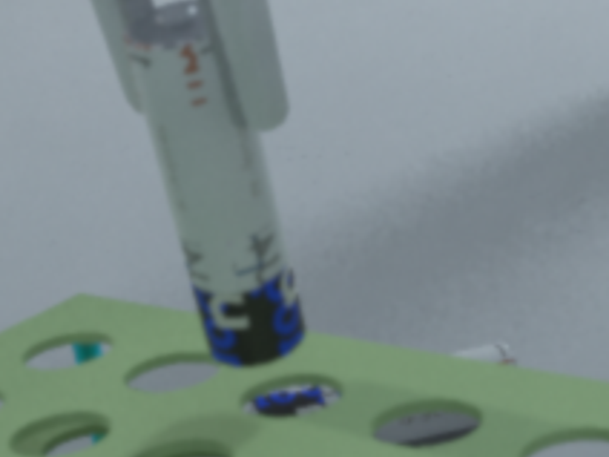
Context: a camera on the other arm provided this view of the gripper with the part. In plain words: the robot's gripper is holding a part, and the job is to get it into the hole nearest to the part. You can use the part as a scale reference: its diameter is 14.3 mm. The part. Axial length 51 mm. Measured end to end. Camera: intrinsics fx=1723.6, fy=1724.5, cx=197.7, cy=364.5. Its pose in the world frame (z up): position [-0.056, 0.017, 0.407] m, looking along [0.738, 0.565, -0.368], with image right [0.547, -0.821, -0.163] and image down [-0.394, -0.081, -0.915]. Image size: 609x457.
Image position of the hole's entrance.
(290, 395)
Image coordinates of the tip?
(257, 339)
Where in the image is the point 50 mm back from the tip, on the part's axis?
(177, 21)
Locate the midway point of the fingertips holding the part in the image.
(207, 117)
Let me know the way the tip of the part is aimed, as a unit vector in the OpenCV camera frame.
[0.22, 0.80, 0.56]
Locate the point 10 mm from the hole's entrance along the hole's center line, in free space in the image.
(280, 330)
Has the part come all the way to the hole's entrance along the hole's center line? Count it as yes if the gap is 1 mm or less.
no
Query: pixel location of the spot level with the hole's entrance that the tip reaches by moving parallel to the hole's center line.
(265, 391)
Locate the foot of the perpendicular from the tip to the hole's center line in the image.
(282, 343)
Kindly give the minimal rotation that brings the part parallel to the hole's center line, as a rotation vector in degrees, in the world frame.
[-4, 13, 0]
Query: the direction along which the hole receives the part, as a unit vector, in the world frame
[0.00, 0.00, -1.00]
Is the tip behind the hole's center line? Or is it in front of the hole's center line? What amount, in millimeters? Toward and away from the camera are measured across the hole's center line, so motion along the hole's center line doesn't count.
behind, 3 mm
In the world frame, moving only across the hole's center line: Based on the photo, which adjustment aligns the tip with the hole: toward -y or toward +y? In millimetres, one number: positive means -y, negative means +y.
+5
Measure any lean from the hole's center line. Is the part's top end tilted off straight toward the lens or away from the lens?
Toward the lens, 13 degrees.
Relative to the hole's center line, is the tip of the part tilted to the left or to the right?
right
